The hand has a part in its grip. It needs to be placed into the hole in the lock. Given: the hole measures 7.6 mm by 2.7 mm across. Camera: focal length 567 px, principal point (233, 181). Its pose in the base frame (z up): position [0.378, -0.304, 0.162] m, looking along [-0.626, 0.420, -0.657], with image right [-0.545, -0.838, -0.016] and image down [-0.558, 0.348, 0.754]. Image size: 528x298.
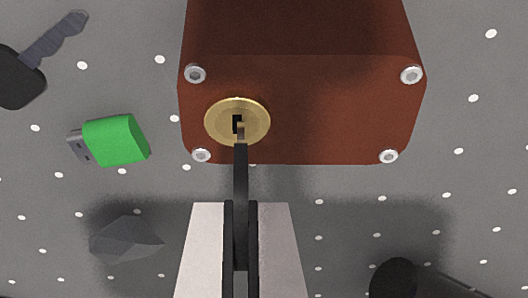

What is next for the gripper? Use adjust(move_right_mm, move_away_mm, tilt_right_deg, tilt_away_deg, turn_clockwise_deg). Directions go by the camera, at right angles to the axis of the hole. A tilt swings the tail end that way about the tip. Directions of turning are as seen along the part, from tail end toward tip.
adjust(-1.0, 0.4, 0, 19, 0)
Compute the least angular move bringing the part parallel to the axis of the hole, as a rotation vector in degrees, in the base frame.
[-11, -16, 0]
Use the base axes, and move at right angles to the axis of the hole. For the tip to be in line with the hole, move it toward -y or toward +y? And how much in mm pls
1 mm +y
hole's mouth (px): (237, 124)
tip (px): (240, 124)
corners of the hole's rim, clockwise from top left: (232, 114), (241, 114), (241, 133), (232, 133)
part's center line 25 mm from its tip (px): (240, 165)
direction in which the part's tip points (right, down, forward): [0.01, -0.50, 0.87]
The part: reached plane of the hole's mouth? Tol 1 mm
yes
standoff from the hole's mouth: 0 mm
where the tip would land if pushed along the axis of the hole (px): (240, 123)
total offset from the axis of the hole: 1 mm
